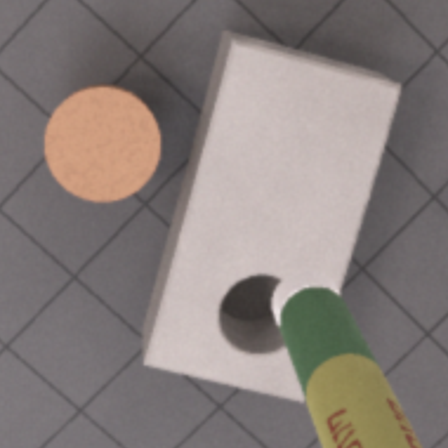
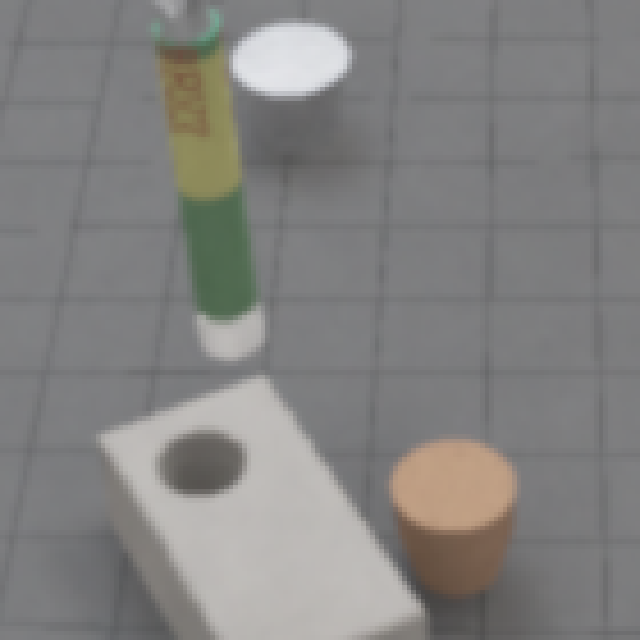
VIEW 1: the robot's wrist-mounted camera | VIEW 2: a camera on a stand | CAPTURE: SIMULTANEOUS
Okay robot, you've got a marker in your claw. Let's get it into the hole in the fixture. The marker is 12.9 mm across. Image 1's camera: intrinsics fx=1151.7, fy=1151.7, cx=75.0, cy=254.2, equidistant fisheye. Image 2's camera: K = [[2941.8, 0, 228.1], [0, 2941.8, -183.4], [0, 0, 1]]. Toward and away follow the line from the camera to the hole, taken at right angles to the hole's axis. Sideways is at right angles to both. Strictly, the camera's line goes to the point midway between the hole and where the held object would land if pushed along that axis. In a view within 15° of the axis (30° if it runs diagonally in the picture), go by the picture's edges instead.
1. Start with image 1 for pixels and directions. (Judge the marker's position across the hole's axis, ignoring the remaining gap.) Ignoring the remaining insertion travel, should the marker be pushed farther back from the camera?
Yes.

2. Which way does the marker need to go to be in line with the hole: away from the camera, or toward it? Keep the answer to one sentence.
It needs to go away from the camera.

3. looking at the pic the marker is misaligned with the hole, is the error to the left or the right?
to the right

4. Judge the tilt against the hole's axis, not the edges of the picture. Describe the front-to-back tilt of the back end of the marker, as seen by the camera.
Leaning away from the camera
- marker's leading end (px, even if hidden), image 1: (305, 300)
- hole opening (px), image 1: (260, 315)
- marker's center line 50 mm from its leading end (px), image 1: (356, 415)
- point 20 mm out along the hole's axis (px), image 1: (270, 345)
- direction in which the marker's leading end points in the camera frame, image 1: [0.03, -0.31, 0.95]
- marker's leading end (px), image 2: (232, 340)
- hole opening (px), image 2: (201, 461)
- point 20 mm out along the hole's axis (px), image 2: (193, 393)
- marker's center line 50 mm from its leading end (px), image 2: (203, 144)
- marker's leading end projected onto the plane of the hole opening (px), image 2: (251, 516)
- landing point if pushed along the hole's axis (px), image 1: (273, 233)
